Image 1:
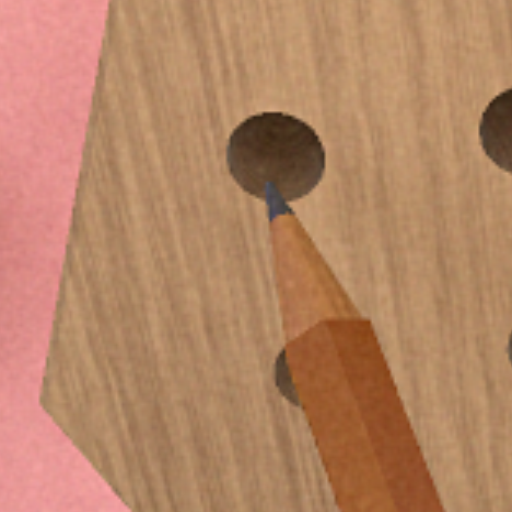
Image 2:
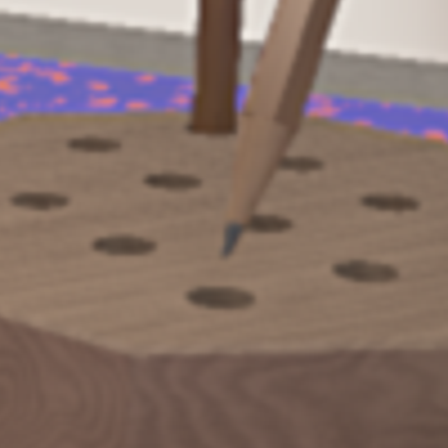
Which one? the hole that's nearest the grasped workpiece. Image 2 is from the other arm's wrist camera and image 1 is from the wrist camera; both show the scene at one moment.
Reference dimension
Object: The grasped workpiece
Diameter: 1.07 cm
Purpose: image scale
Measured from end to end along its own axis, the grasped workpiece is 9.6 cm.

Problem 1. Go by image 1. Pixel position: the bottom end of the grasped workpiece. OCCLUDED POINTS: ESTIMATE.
(269, 184)
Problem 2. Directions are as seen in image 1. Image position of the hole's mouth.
(276, 158)
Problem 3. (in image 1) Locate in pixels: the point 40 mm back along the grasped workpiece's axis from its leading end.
(383, 490)
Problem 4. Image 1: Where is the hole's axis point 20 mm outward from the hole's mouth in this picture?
(257, 236)
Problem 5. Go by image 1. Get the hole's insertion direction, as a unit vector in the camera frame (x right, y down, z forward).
[-0.09, -0.51, 0.86]
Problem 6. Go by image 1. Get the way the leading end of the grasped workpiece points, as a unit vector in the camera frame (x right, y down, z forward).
[-0.39, -0.81, 0.44]
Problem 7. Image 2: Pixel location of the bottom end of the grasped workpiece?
(224, 257)
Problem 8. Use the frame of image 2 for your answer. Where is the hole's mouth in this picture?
(220, 297)
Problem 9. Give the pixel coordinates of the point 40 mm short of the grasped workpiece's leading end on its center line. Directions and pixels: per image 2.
(301, 22)
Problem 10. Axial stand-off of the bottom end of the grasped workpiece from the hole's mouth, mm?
6.7 mm
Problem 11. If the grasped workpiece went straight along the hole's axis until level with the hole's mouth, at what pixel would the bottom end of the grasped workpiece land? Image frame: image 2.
(222, 297)
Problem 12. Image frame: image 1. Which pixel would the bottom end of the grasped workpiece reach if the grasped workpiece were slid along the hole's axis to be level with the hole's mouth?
(274, 159)
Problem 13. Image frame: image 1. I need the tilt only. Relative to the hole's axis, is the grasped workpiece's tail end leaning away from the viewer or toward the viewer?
away
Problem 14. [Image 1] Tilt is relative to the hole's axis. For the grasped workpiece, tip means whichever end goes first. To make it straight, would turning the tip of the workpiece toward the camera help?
No
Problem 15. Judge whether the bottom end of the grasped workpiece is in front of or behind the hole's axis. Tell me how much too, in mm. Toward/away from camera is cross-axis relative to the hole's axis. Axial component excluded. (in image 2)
0.0 mm
